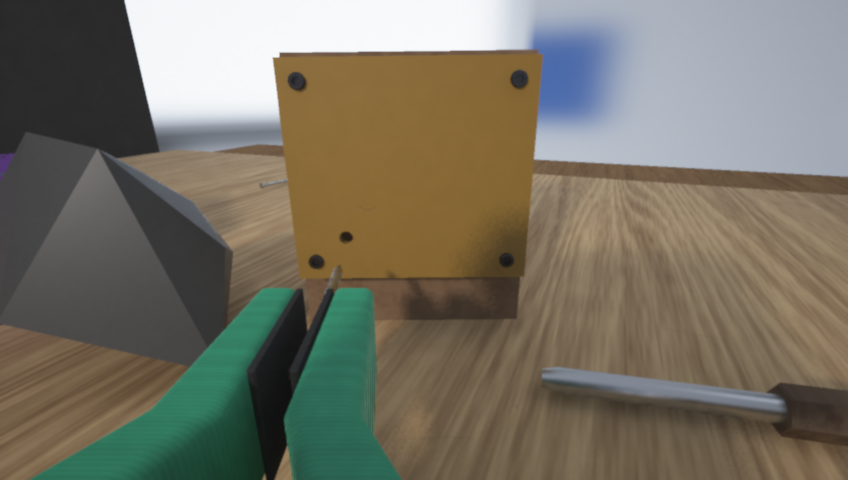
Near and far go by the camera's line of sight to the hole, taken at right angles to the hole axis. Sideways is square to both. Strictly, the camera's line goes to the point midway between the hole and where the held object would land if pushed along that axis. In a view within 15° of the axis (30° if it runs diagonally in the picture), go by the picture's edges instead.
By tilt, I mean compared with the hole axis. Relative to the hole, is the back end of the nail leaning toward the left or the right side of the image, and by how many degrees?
Toward the right side, 2 degrees
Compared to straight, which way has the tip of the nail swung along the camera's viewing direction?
Toward the camera
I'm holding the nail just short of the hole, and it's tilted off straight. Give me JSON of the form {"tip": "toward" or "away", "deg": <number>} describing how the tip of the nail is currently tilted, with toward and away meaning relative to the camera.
{"tip": "toward", "deg": 5}
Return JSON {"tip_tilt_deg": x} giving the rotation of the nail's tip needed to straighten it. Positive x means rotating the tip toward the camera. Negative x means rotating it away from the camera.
{"tip_tilt_deg": -5}
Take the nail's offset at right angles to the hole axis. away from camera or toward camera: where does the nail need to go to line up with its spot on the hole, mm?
away from camera, 2.1 mm
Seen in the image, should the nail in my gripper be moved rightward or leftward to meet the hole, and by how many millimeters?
Leftward, 1.5 mm
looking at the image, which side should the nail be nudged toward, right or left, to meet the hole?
left
